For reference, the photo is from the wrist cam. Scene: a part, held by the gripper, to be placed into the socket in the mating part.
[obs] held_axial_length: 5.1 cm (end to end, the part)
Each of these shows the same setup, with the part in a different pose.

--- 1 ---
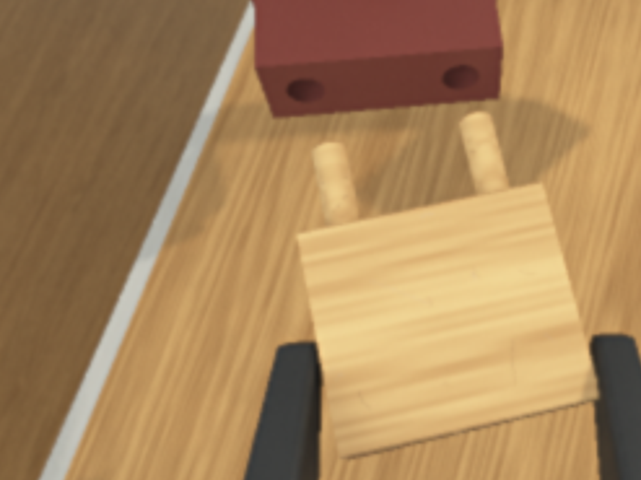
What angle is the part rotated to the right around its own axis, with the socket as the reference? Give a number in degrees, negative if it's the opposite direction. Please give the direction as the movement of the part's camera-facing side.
0
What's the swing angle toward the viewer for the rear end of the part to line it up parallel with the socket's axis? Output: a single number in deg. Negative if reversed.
10
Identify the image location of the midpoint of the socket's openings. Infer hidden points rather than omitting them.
[383, 84]

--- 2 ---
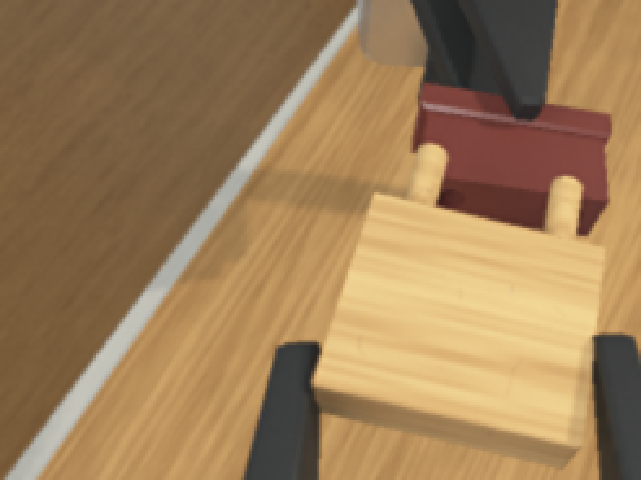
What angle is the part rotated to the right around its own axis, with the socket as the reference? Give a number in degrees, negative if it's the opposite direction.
-4
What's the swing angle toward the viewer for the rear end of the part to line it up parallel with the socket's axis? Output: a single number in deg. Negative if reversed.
-2
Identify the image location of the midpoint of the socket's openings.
[509, 207]

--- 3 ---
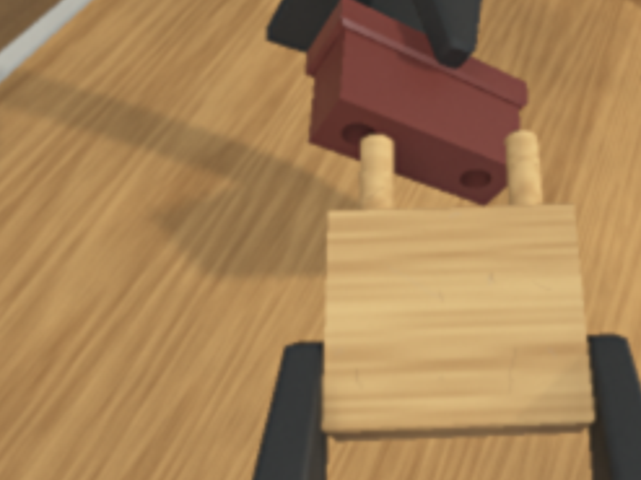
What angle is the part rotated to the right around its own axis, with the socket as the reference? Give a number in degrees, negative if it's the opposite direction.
-33
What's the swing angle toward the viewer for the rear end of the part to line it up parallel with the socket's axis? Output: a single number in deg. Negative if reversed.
11
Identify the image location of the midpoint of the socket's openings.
[419, 157]

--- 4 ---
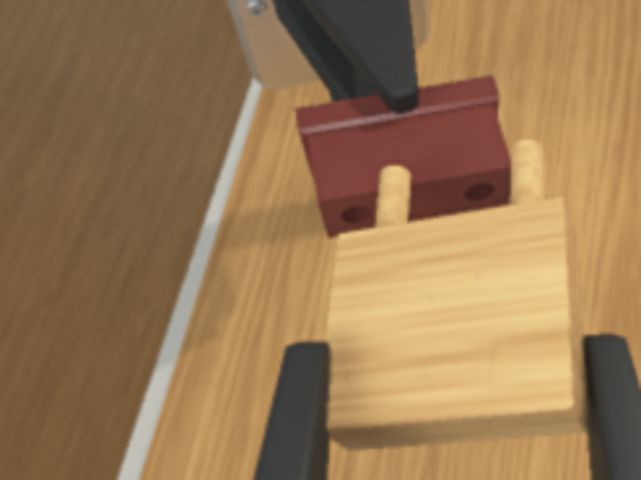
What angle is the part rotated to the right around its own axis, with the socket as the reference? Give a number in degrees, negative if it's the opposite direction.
-19
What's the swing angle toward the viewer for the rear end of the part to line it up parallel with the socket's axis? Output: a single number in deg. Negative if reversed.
-2
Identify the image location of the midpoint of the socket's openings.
[418, 203]

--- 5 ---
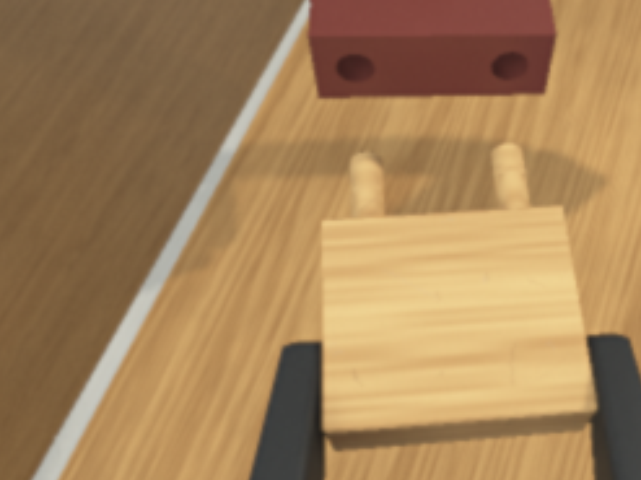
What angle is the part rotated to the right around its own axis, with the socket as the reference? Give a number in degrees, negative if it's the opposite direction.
-1
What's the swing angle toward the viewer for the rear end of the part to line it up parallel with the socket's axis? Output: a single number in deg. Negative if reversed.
3
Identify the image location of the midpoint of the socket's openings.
[433, 67]

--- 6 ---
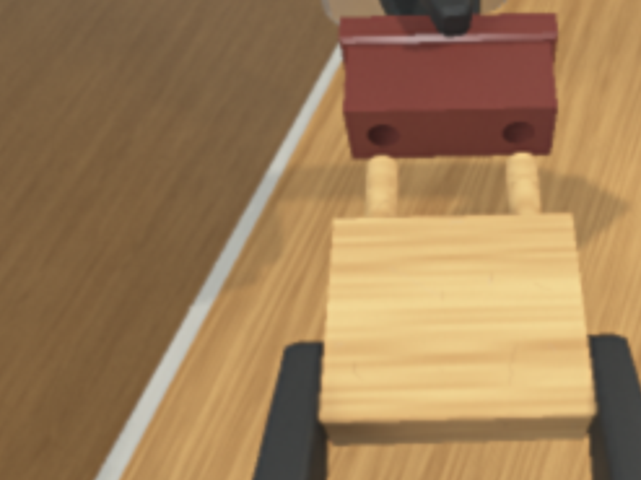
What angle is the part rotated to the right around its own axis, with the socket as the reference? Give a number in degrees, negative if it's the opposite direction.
0
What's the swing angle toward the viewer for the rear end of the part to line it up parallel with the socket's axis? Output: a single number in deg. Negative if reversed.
0
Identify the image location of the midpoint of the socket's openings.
[451, 134]

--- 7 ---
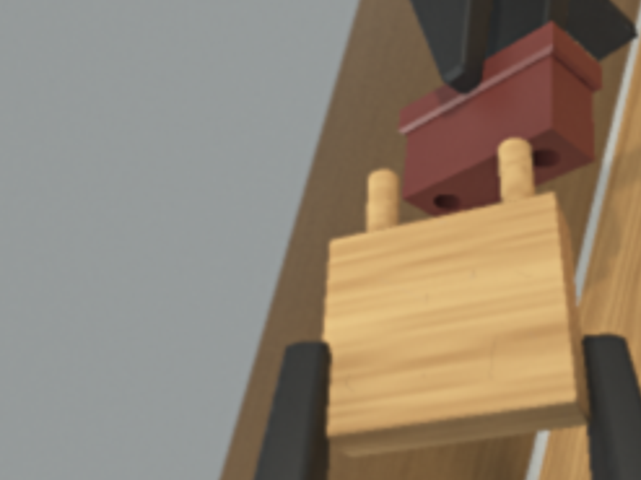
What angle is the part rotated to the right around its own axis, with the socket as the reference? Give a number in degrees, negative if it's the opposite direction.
24
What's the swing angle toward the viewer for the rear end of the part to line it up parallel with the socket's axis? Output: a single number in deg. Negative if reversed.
-5
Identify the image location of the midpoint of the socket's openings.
[493, 181]

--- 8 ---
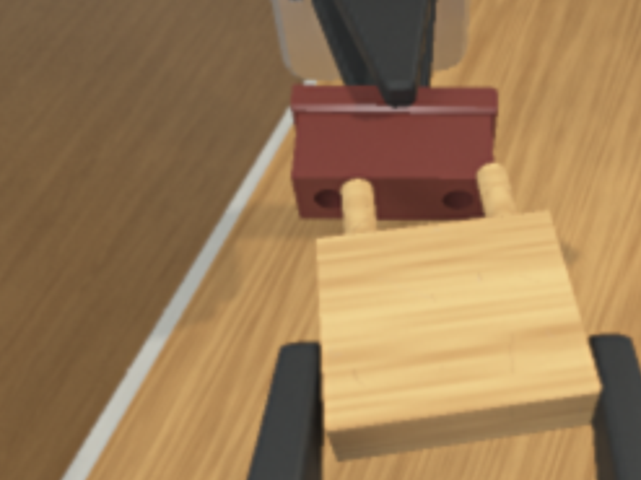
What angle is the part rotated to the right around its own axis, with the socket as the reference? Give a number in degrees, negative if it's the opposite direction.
-3
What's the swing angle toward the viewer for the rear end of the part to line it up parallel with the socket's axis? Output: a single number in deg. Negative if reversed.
-5
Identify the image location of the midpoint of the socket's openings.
[394, 199]
